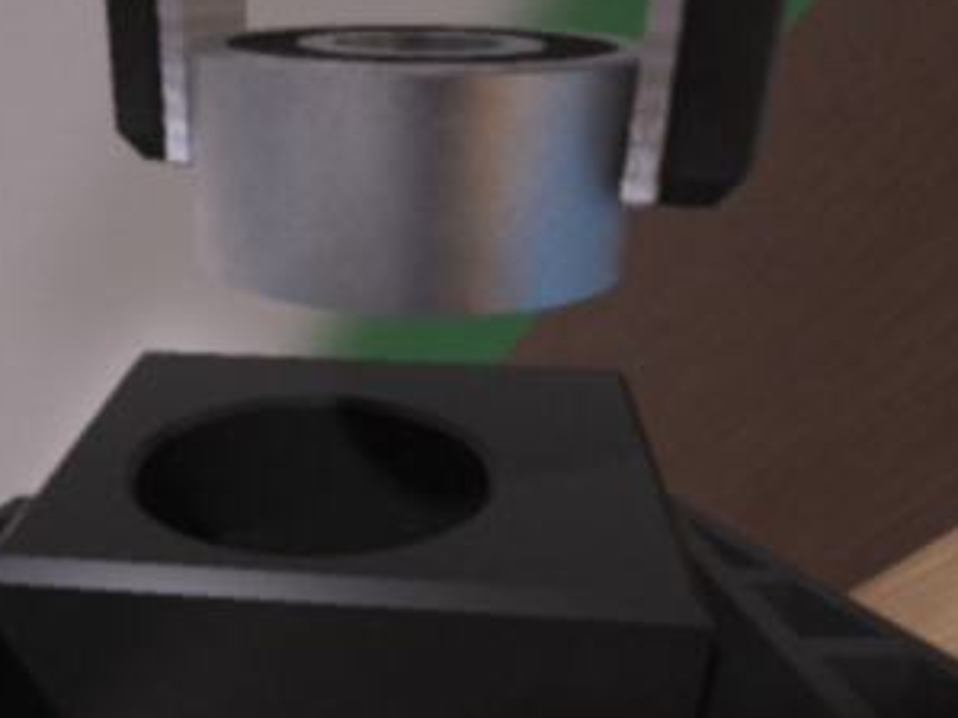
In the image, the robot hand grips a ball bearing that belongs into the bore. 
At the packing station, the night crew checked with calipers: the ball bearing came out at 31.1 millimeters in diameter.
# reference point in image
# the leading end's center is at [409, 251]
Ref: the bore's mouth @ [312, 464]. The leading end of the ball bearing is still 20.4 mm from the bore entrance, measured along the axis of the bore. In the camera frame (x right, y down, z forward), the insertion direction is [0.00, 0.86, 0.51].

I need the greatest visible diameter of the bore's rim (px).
355
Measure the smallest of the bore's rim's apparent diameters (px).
154
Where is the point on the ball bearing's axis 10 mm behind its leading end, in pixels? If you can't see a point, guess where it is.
[416, 105]
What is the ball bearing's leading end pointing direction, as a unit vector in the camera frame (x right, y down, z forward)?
[0.00, 0.86, 0.51]
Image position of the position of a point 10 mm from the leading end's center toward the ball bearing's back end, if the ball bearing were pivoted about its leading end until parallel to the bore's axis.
[415, 105]
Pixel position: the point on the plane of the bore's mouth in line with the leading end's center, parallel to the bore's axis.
[398, 497]
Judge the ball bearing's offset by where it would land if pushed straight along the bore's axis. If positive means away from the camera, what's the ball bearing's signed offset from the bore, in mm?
-6.3 mm
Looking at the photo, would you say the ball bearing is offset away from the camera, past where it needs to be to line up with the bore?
No
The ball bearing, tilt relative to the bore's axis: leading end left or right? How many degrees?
0 degrees
